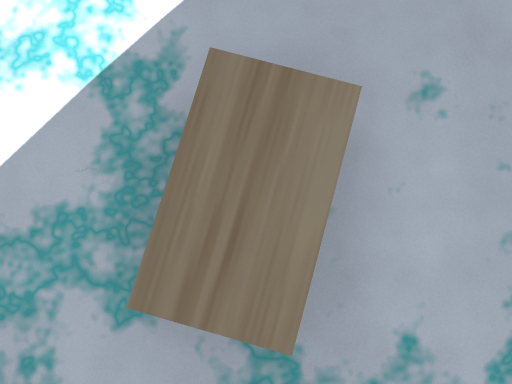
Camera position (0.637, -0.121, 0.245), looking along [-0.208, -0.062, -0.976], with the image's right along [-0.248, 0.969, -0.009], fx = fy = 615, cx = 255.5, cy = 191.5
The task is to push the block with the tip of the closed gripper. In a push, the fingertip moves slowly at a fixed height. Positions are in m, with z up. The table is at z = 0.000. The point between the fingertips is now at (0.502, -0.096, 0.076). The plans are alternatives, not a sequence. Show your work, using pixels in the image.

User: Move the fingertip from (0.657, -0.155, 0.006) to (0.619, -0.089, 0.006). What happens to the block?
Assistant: Center of mass: (249, 202)
Path: (160, 358) to (354, 303)
Looking along the push, its line passes 0.046 m right of the center of mass.
Pushing on the right turns it counterclockwise.
Answer: It slides, and turns counterclockwise by about 30° (seen from above).

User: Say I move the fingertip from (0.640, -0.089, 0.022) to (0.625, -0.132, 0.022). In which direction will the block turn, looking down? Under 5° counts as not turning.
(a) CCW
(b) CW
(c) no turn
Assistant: Center of mass: (249, 202)
Path: (348, 359) to (239, 287)
Looking along the push, its line passes 0.029 m left of the center of mass.
Pushing on the left turns it clockwise.
Answer: b

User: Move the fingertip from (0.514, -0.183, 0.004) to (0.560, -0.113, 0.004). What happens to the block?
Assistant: Center of mass: (249, 202)
Path: (192, 9) to (326, 147)
Looking along the push, its line passes 0.040 m left of the center of mass.
Pushing on the left turns it clockwise.
Answer: It slides, and turns clockwise by about 25° (seen from above).

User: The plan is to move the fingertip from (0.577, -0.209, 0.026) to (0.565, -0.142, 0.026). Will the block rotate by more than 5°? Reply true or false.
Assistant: Center of mass: (249, 202)
Path: (74, 113) to (252, 123)
Looking along the push, its line passes 0.029 m left of the center of mass.
Pushing on the left turns it clockwise.
Answer: true
